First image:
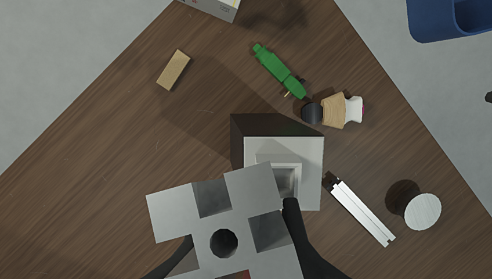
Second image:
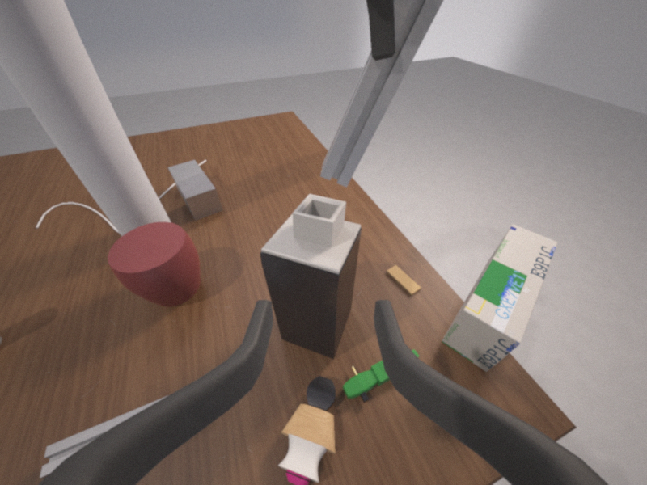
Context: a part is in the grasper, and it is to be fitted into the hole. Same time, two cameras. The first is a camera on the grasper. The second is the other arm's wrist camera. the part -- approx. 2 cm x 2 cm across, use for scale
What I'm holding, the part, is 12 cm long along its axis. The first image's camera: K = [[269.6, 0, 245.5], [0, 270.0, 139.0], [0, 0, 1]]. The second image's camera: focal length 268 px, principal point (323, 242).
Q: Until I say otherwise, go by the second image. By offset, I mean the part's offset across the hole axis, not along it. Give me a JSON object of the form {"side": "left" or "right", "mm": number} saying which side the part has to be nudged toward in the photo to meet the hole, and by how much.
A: {"side": "left", "mm": 9}
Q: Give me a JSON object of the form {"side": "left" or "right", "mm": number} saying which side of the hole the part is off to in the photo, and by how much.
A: {"side": "right", "mm": 9}
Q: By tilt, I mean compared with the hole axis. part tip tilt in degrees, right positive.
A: -20
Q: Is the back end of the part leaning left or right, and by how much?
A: Right, 20°
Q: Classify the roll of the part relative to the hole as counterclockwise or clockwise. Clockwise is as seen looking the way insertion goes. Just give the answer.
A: counterclockwise
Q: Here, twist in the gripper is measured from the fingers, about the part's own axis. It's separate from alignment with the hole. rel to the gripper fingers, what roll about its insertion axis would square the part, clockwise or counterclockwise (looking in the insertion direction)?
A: clockwise
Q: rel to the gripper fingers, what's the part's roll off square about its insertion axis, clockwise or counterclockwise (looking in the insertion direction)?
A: counterclockwise
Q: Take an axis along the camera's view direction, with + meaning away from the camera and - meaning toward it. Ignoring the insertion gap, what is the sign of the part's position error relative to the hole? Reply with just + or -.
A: +
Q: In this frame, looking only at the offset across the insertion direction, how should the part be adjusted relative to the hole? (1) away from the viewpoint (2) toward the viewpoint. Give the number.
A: 2
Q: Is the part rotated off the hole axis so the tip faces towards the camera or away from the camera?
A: away
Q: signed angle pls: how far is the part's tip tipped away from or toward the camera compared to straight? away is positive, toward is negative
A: +3°
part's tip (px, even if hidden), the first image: (253, 190)
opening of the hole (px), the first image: (278, 184)
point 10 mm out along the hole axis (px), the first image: (280, 190)
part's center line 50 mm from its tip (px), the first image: (249, 198)
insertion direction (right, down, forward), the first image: [0.00, -0.22, 0.98]
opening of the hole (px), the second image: (320, 206)
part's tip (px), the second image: (334, 175)
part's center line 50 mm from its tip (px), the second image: (367, 105)
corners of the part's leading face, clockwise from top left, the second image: (322, 164), (347, 174), (346, 187), (320, 176)
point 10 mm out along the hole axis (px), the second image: (320, 194)
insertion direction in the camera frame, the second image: [-0.04, 0.78, 0.62]
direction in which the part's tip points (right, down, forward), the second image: [-0.37, 0.69, 0.62]
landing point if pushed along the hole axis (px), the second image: (332, 197)
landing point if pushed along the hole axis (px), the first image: (253, 179)
